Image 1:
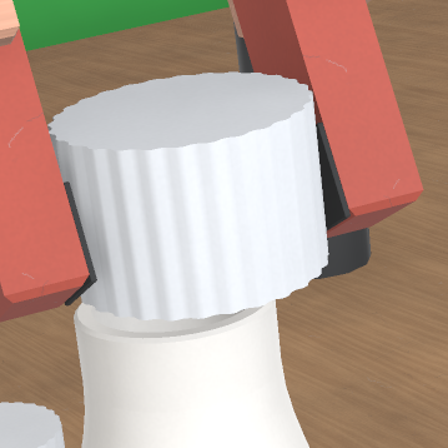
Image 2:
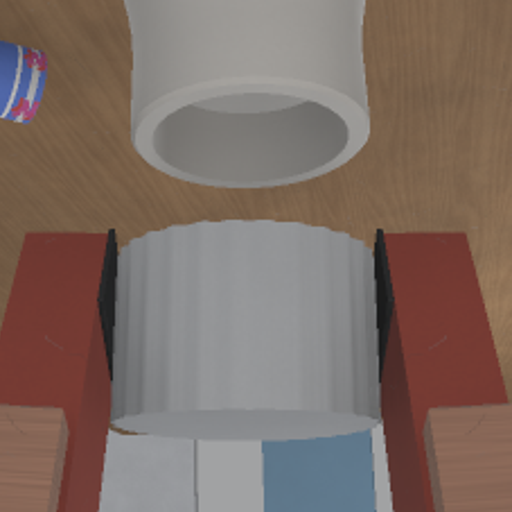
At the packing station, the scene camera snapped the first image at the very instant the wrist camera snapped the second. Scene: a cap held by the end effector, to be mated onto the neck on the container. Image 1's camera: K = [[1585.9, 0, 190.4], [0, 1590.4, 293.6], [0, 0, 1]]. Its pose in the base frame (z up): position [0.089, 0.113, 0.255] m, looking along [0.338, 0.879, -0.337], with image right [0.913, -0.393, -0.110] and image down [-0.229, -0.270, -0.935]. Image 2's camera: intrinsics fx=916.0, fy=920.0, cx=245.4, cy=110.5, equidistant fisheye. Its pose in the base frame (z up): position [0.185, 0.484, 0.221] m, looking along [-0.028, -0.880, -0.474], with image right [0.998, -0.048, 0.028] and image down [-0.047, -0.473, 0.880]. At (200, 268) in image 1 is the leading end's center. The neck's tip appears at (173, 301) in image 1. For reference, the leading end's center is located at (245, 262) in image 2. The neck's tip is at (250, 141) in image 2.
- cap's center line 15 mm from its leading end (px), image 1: (189, 181)
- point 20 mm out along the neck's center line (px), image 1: (160, 193)
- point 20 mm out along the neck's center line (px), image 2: (255, 269)
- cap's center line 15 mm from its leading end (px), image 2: (245, 352)
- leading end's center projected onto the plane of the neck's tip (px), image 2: (243, 194)
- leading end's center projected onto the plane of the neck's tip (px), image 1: (208, 337)
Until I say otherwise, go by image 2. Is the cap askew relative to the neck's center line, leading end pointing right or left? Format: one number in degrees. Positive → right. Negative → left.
2
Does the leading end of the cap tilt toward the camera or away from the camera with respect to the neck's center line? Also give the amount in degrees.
toward, 2°
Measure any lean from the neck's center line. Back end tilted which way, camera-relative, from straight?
Away from the camera.
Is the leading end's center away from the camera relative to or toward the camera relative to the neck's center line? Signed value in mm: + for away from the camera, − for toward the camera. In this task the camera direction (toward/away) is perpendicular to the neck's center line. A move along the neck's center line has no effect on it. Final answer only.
20.0
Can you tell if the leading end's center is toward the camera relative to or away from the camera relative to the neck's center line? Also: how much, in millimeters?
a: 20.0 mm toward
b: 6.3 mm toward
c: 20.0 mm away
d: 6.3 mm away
c
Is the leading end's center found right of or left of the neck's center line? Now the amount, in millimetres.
left, 1.4 mm
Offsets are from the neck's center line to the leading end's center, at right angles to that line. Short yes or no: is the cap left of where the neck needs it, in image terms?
Yes
